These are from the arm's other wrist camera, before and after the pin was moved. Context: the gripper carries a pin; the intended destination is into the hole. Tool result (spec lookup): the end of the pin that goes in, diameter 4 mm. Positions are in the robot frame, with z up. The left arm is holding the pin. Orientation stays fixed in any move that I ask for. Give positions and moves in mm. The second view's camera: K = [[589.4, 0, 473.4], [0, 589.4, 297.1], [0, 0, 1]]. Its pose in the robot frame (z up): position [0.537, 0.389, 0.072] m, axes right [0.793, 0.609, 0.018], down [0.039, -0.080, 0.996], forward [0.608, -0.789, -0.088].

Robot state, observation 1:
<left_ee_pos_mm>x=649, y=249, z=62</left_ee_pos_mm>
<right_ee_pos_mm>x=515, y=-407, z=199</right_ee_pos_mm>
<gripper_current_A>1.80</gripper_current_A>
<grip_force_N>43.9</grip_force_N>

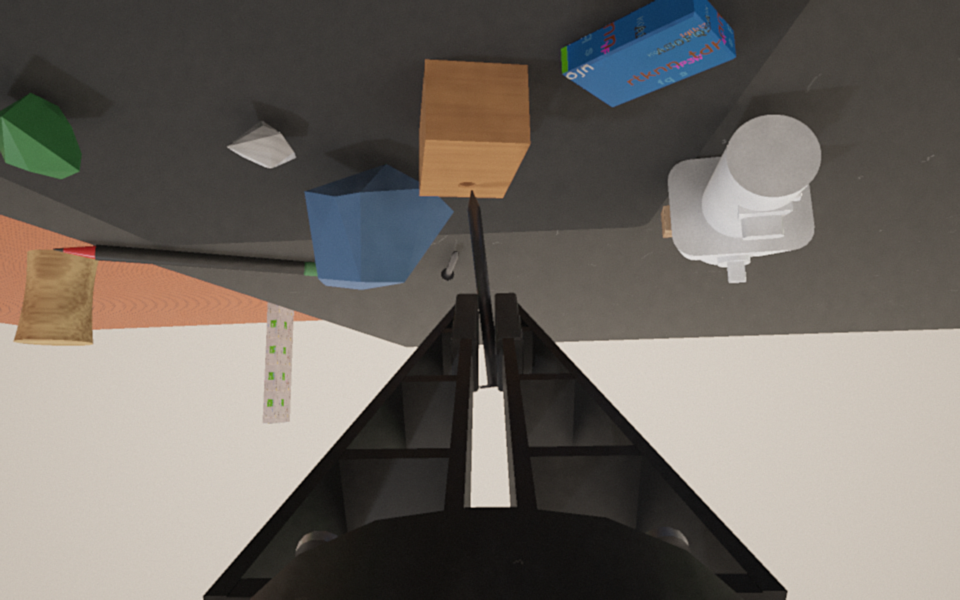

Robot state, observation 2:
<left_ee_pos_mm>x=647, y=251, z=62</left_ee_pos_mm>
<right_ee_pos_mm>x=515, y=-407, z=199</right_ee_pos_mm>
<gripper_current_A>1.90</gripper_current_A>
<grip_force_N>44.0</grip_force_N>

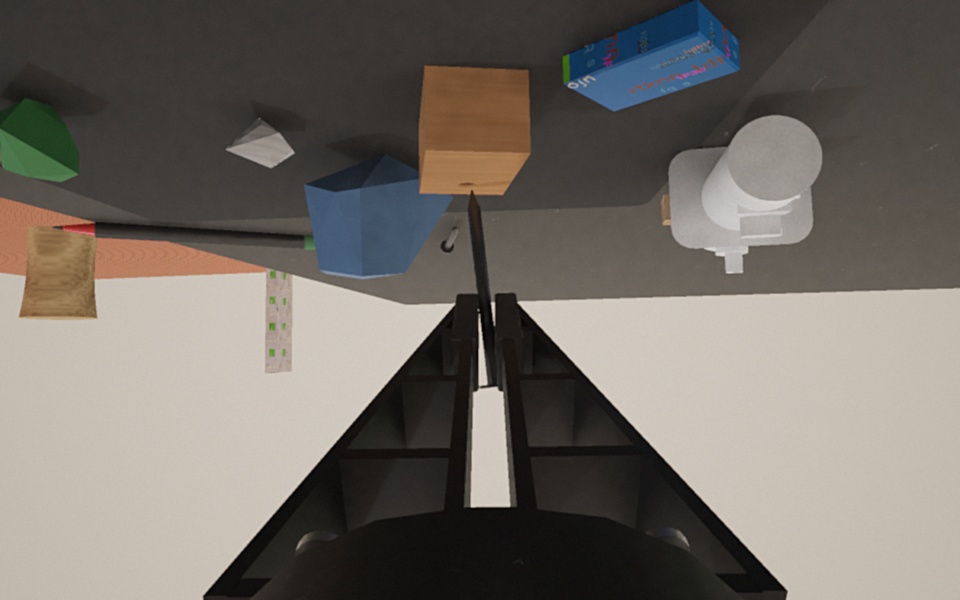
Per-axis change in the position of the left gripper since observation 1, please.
x=-2, y=2, z=0
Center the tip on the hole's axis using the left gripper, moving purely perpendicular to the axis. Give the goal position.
x=646, y=250, z=62
